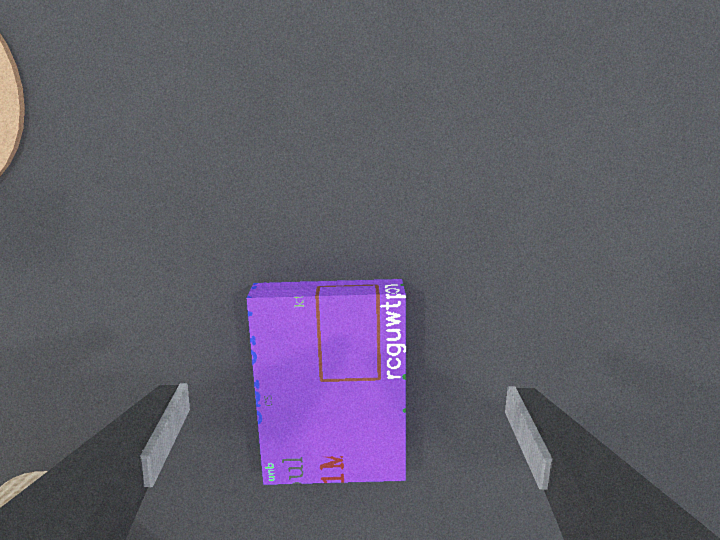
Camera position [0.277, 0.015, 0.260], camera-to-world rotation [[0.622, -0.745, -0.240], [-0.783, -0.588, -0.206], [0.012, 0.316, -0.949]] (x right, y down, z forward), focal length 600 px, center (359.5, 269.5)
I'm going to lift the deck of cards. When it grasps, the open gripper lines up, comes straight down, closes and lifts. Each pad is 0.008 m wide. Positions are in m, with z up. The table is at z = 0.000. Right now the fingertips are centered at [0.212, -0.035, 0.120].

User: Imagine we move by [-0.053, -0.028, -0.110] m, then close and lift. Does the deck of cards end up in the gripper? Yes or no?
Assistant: Yes

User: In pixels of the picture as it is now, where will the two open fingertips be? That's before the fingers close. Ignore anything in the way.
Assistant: [236, 385] and [415, 387]

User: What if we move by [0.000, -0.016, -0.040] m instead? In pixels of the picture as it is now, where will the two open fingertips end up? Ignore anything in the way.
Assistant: [259, 360] and [511, 362]

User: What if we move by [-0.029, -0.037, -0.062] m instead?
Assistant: [270, 418] and [486, 419]

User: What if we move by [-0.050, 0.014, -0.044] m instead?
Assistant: [108, 408] and [349, 410]

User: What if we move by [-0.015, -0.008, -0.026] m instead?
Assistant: [206, 400] and [472, 402]

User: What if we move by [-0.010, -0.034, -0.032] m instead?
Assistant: [284, 423] and [537, 425]

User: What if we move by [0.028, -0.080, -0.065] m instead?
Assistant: [447, 371] and [665, 373]

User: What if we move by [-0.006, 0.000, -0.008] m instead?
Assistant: [184, 397] and [484, 399]
